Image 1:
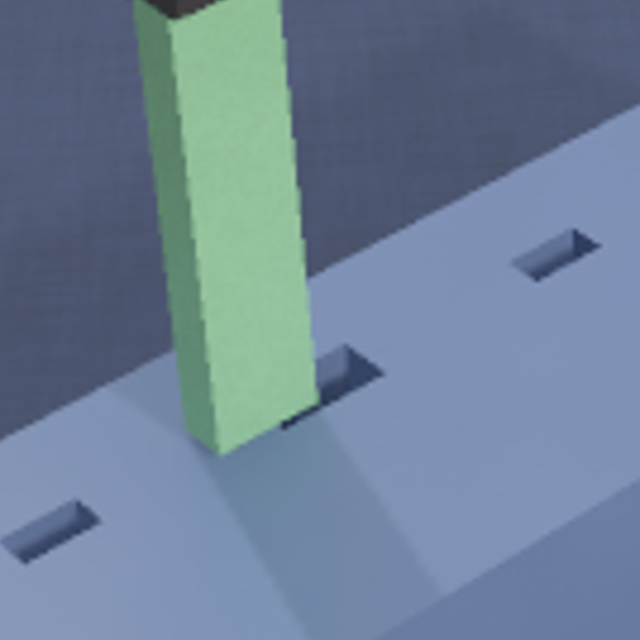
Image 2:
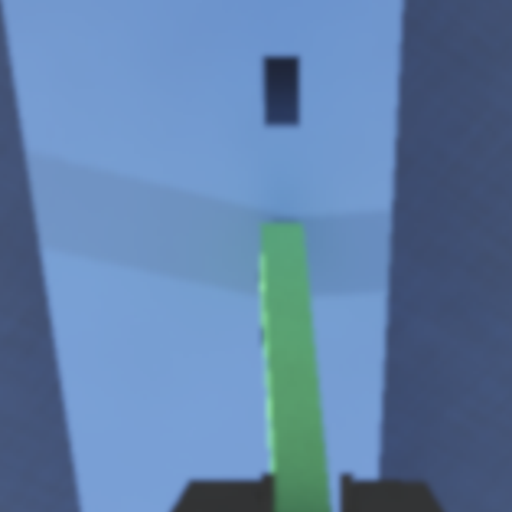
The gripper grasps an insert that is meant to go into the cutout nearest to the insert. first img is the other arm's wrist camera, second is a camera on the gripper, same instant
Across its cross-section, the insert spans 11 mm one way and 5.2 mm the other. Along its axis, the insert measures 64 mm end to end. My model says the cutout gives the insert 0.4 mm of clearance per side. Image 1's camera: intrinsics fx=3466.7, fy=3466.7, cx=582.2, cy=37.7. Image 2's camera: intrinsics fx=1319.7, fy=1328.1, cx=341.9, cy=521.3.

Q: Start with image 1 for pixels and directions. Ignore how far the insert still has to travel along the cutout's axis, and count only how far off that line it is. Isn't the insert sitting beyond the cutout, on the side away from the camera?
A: No
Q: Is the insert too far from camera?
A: No
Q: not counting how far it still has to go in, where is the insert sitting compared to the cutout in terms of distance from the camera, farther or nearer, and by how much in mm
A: nearer, 4.4 mm
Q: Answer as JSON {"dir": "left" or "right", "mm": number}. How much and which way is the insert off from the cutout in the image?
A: {"dir": "left", "mm": 5.9}
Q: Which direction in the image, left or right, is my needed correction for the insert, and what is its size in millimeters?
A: Right, 5.9 mm
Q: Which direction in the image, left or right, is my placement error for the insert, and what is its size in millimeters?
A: Left, 5.9 mm
